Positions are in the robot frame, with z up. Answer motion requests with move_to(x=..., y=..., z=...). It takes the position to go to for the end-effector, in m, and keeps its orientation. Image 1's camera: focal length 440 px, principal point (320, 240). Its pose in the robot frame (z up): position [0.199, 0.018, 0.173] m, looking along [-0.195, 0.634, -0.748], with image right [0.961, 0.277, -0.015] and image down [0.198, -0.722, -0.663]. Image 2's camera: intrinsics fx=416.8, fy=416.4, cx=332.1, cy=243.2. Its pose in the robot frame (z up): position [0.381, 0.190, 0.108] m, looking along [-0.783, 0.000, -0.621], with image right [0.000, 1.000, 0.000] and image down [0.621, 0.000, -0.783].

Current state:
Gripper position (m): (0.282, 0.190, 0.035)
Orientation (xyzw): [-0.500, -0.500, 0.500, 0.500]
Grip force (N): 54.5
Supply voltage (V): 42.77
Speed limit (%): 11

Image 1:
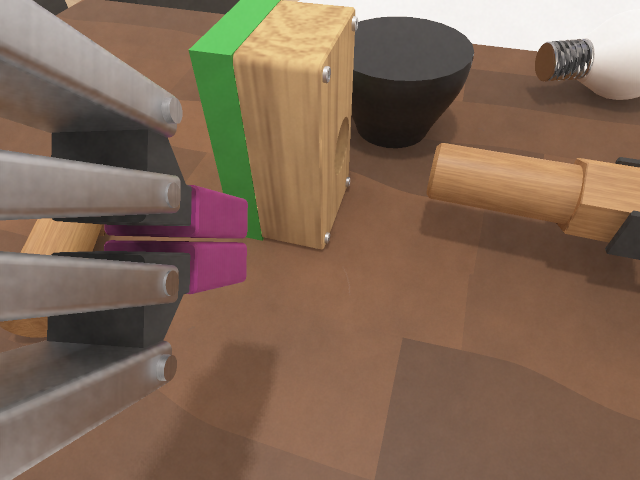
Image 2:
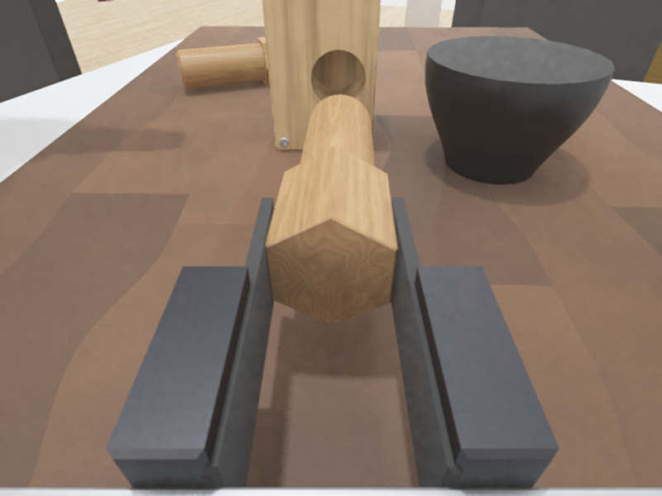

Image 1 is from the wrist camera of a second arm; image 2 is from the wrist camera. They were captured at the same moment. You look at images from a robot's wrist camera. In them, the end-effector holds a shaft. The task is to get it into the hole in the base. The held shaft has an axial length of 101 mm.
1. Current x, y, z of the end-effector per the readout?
(0.282, 0.190, 0.035)
